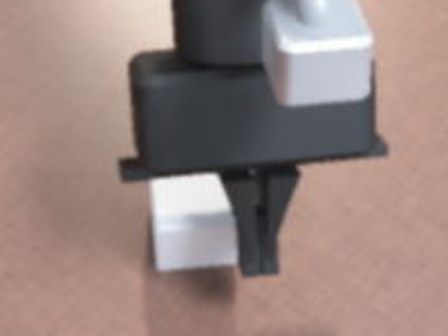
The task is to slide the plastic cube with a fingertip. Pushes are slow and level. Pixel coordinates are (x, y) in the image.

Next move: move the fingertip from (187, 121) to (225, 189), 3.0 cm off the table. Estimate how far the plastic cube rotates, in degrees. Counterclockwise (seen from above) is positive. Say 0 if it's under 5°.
-26

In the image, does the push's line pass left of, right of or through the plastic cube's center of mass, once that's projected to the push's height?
Right of it

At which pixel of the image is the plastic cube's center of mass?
(193, 213)
